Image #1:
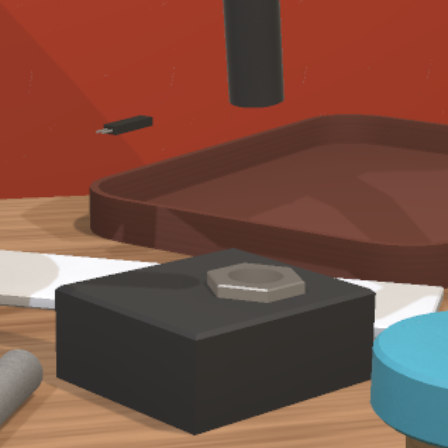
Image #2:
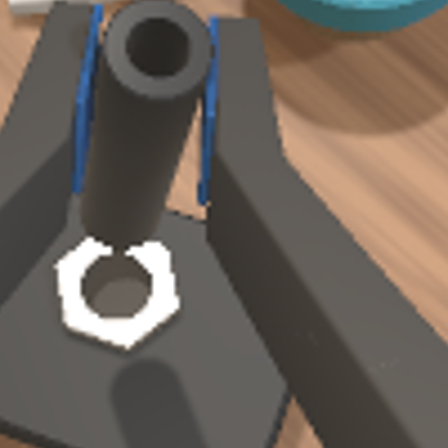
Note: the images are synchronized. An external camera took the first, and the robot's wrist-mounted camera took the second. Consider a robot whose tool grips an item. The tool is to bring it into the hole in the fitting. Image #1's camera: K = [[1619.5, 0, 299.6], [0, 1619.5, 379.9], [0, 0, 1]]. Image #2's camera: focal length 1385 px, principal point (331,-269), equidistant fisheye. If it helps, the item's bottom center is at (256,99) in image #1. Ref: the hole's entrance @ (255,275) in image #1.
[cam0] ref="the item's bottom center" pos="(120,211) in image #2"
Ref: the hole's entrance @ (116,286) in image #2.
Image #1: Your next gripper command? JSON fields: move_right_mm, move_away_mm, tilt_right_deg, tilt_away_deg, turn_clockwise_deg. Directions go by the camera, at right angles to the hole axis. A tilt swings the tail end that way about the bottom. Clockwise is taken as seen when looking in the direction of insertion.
{"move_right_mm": 0.7, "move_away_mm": 4.0, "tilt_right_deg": 4, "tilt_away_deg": 7, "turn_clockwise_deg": 0}
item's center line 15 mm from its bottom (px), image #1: (252,29)
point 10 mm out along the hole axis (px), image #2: (111,271)
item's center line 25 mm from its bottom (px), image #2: (133,156)
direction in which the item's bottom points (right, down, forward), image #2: [-0.20, 0.59, 0.79]
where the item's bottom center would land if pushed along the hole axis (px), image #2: (140,279)
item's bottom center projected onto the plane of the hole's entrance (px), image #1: (252,280)

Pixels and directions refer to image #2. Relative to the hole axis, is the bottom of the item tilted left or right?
left

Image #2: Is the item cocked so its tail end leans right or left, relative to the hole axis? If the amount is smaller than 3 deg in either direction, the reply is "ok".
right
